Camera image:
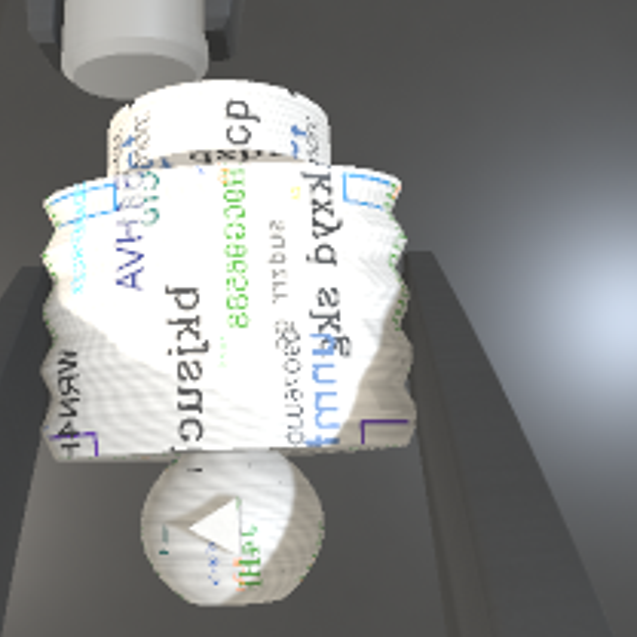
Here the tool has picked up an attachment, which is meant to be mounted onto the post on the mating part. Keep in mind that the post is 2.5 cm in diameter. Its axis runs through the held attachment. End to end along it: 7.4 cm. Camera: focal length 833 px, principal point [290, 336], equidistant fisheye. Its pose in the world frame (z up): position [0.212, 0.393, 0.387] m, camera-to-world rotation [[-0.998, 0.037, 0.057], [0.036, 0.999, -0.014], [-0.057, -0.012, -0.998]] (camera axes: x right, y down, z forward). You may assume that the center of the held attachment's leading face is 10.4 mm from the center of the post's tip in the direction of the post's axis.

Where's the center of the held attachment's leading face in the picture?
[218, 132]
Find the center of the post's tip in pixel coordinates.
[134, 78]
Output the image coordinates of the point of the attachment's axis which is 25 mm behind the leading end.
[222, 278]
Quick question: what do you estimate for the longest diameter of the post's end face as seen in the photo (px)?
123
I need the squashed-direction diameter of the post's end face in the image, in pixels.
47
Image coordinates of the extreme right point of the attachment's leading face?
[326, 132]
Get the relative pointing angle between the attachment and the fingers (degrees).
38
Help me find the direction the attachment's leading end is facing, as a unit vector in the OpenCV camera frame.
[-0.05, -0.98, 0.19]
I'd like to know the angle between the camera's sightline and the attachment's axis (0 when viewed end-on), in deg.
64
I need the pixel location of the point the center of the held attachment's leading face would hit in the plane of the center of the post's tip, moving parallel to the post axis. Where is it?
[218, 73]
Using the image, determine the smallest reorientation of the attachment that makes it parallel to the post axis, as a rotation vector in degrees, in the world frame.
[-7, 0, -1]
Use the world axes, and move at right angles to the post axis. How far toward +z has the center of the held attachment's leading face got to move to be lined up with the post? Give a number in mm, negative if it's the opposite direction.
+1.1
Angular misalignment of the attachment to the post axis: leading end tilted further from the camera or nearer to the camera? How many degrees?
7° further
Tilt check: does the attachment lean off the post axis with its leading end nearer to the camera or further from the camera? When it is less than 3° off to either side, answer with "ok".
further
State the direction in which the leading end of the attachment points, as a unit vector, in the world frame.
[0.02, -0.98, -0.18]
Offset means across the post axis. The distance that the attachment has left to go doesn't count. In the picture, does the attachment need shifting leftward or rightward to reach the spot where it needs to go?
It needs shifting leftward.
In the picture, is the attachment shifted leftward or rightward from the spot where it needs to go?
It's shifted rightward.
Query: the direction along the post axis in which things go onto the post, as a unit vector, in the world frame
[0.00, -1.00, -0.06]
